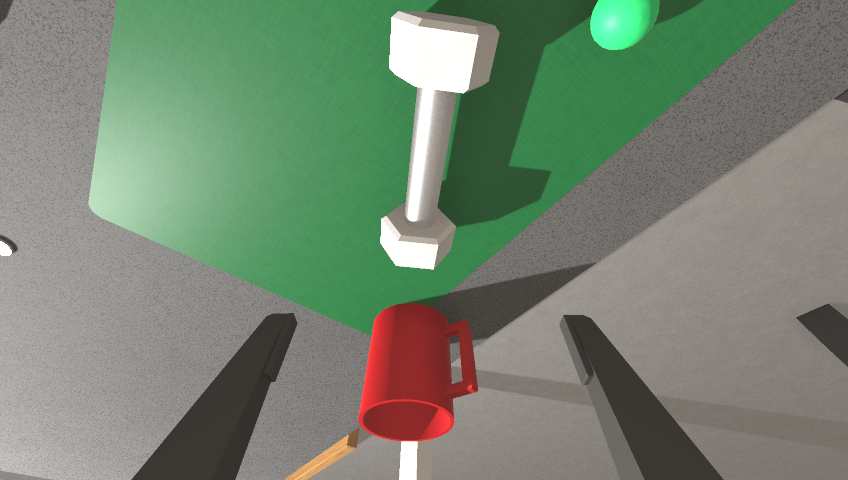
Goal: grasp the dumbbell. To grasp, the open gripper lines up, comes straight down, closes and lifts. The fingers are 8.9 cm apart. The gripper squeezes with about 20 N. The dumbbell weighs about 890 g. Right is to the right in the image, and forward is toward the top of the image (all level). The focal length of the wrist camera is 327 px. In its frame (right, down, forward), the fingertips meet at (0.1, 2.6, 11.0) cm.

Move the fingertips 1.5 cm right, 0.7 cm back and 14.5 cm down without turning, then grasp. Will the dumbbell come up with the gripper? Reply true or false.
true

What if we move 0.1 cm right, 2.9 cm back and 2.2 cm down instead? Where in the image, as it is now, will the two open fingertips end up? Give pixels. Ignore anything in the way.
(330, 319) and (531, 320)

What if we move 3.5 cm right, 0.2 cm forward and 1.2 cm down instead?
(401, 289) and (649, 290)

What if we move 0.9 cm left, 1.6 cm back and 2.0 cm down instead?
(299, 302) and (513, 303)

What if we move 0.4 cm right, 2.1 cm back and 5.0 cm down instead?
(345, 263) and (524, 263)
